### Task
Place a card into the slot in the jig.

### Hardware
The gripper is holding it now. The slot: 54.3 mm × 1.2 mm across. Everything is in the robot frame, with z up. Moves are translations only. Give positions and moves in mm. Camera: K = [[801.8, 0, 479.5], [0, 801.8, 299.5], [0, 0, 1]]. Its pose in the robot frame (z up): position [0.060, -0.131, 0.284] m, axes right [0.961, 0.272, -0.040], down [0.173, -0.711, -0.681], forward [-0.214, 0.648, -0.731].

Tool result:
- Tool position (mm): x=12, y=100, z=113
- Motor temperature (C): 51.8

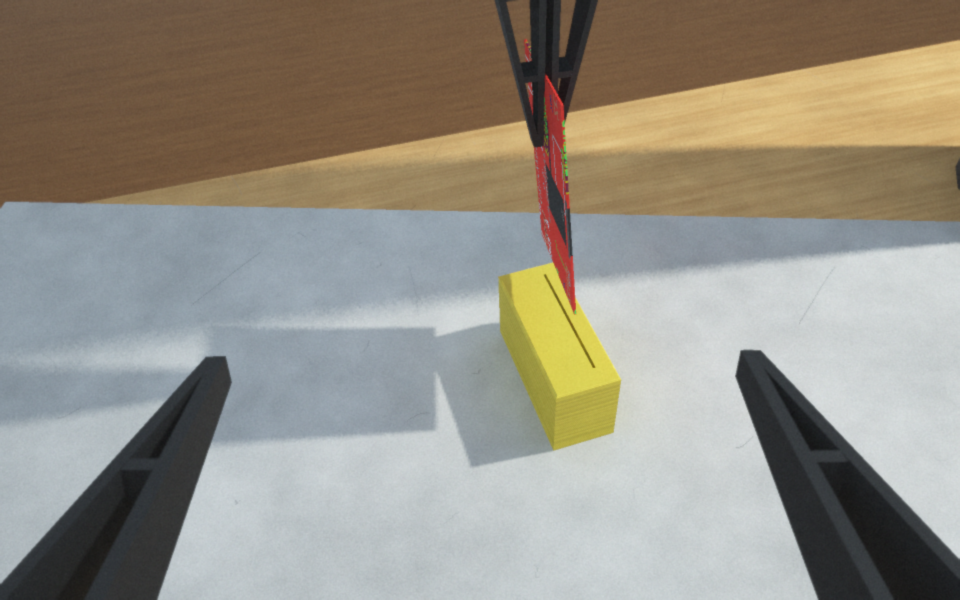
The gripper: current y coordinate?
100 mm
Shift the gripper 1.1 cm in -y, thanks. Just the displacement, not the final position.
x=0, y=-11, z=0
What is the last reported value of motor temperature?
51.8 C
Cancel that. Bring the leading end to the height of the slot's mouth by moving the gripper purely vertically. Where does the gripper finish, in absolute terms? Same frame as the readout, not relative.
x=12, y=100, z=94
